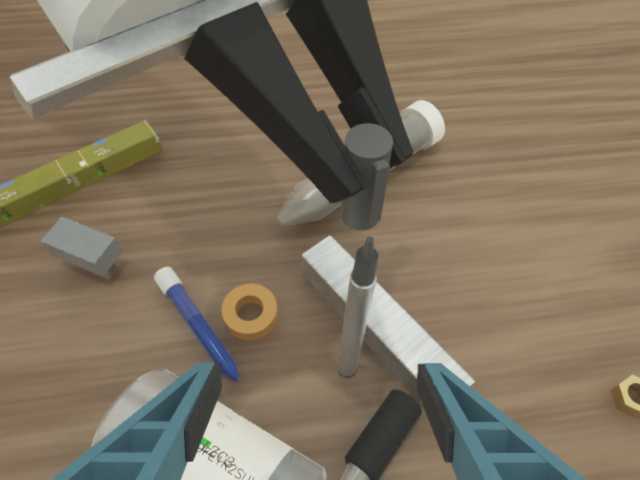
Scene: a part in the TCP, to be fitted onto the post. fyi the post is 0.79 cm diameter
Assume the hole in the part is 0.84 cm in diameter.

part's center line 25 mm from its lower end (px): [367, 152]
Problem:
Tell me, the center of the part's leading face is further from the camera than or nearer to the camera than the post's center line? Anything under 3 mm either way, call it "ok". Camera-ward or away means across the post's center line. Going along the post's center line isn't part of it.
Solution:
ok
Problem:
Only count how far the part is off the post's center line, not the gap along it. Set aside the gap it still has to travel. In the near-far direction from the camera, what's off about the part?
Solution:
It's too near the camera.
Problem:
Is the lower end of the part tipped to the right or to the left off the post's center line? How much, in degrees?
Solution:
right, 0.8°
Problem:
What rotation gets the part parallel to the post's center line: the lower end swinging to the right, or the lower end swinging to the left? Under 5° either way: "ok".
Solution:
ok
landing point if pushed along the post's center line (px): [356, 242]
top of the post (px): [370, 239]
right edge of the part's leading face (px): [380, 217]
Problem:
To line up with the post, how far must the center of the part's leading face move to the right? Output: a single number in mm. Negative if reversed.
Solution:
3.9
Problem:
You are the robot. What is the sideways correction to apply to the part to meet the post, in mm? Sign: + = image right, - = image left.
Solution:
+3.9 mm
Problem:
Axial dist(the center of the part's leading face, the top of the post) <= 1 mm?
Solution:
no
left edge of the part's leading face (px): [340, 212]
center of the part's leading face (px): [360, 214]
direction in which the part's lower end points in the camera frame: [-0.01, 0.55, 0.83]
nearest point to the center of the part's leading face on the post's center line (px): [375, 211]
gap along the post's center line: 14.4 mm
